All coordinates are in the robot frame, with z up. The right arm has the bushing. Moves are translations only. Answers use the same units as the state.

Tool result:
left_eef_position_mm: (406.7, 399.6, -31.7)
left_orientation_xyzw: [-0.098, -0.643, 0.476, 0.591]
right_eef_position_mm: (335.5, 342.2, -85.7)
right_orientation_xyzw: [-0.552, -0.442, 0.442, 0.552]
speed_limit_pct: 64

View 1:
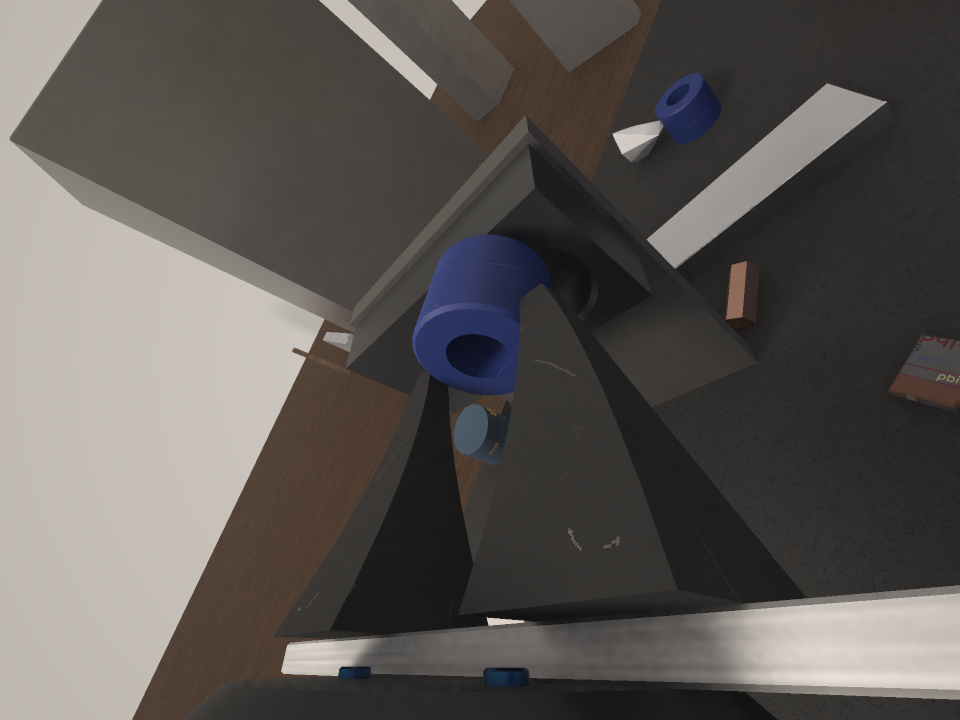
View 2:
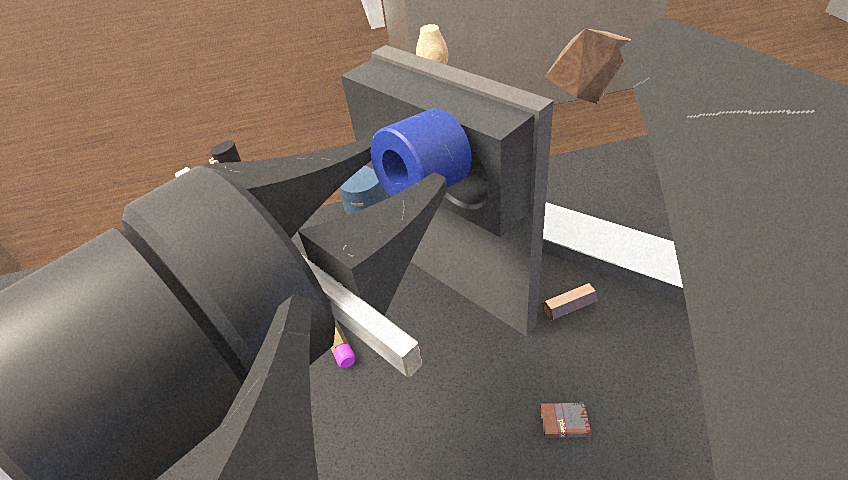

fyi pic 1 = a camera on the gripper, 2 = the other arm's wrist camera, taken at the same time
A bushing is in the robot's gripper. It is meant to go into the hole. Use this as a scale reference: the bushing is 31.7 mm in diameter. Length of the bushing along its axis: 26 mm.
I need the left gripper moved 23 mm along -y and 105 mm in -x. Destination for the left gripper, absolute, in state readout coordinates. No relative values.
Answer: (301.7, 376.6, -31.7)
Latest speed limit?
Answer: 64%
